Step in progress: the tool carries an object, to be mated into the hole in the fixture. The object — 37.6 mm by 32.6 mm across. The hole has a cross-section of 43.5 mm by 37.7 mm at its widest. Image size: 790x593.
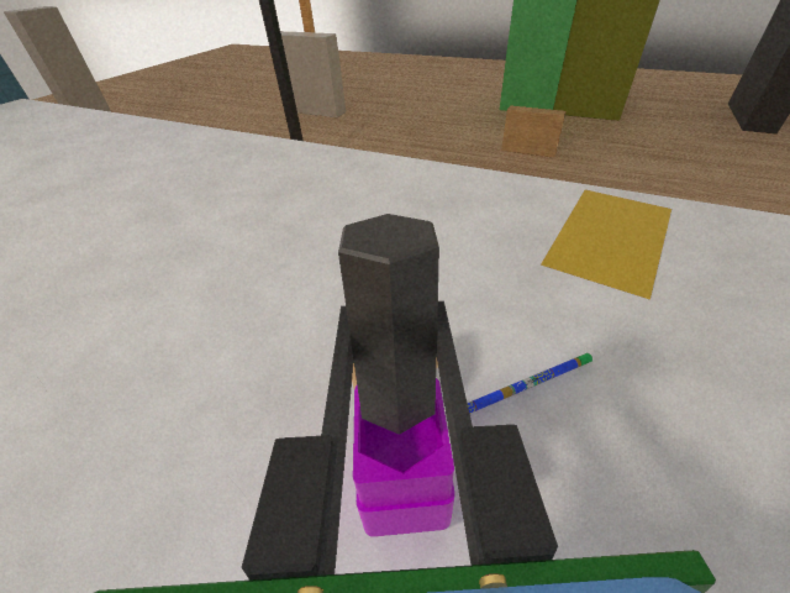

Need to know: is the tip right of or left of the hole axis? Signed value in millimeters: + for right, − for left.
0
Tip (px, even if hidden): (397, 401)
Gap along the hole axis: 11 mm
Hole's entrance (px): (400, 424)

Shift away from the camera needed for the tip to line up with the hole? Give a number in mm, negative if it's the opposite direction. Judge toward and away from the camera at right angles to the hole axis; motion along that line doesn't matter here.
-6

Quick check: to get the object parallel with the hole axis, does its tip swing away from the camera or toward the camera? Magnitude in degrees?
8.2 degrees away

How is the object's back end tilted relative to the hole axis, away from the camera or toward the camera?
Away
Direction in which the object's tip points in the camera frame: [0.03, 0.82, 0.57]
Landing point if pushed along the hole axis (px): (398, 413)
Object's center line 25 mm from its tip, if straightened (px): (395, 368)
